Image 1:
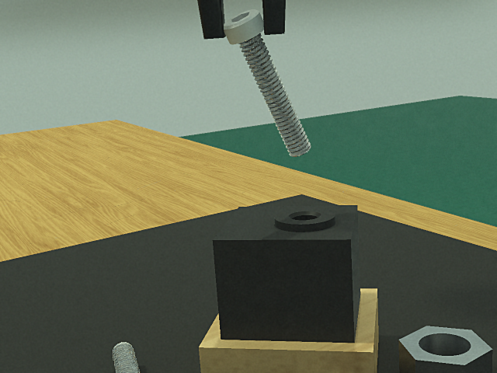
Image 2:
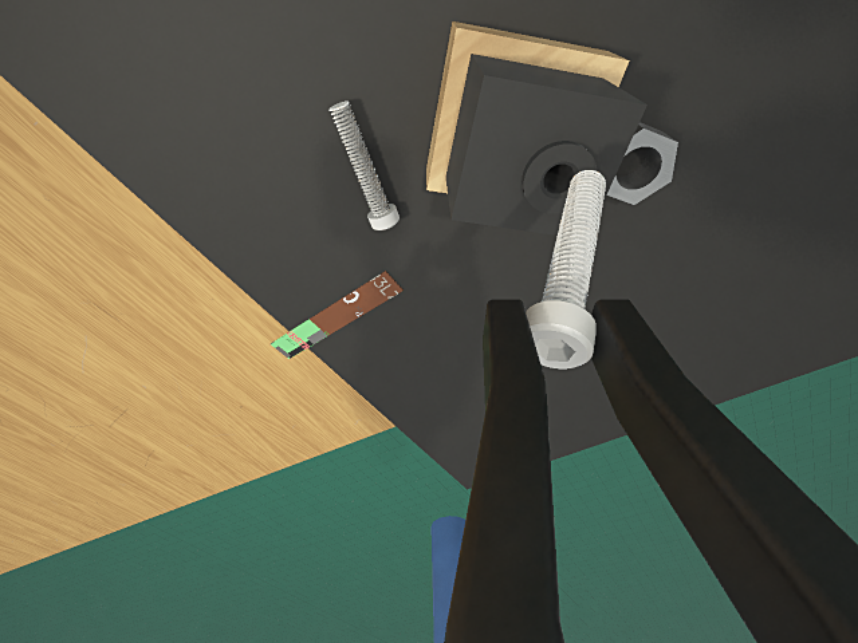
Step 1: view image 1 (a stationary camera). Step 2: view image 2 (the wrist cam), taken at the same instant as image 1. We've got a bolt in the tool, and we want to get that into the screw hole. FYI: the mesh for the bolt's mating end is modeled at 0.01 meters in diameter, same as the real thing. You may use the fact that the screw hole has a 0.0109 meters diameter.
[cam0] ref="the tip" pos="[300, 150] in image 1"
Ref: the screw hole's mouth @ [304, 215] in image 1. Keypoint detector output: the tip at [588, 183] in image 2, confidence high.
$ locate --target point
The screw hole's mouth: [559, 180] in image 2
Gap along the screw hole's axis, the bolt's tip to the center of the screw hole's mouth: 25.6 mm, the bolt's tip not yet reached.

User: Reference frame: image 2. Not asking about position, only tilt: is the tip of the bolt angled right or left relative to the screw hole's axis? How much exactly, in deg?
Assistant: Right, 20°

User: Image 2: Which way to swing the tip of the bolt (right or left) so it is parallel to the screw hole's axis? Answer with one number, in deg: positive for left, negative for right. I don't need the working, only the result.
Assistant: 20

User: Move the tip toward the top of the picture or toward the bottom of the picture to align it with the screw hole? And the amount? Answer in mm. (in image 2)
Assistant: Down, 9.2 mm

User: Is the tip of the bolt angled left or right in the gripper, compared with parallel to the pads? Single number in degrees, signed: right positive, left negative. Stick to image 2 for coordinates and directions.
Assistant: 20

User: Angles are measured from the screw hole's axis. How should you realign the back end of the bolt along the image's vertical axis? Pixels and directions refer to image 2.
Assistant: Tilt it up

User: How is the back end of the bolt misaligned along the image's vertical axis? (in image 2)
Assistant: Tilted down
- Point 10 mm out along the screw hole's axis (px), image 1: [303, 192]
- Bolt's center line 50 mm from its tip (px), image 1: [251, 44]
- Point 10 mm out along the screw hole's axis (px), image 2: [567, 192]
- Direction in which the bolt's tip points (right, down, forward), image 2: [0.34, -0.75, 0.57]
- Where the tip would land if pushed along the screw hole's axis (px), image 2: [565, 154]
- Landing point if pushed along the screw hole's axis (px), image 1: [303, 209]
